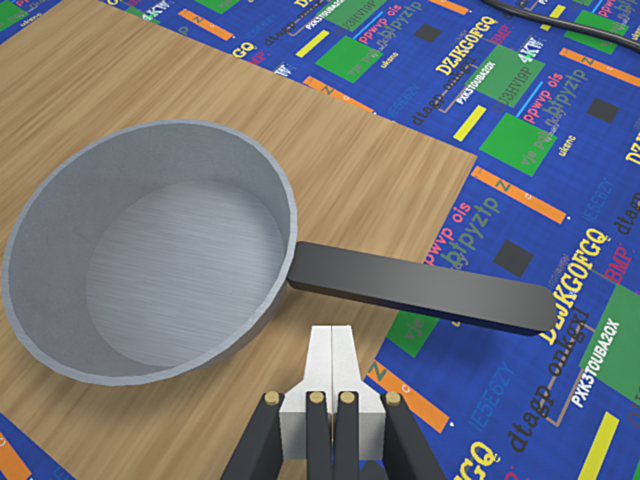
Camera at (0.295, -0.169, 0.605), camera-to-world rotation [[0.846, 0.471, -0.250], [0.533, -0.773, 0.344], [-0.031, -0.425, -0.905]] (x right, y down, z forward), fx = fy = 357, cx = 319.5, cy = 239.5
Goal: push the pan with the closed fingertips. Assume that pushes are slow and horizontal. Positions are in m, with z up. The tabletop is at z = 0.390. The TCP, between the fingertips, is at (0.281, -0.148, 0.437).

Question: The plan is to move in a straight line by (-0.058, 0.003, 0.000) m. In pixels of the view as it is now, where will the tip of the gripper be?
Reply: (235, 277)

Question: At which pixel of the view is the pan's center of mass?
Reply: (190, 256)

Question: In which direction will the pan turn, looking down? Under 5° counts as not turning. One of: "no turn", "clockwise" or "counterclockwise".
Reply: no turn

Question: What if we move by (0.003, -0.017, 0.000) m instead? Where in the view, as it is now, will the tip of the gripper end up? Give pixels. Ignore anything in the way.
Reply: (317, 383)

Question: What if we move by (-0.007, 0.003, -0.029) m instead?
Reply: (324, 342)
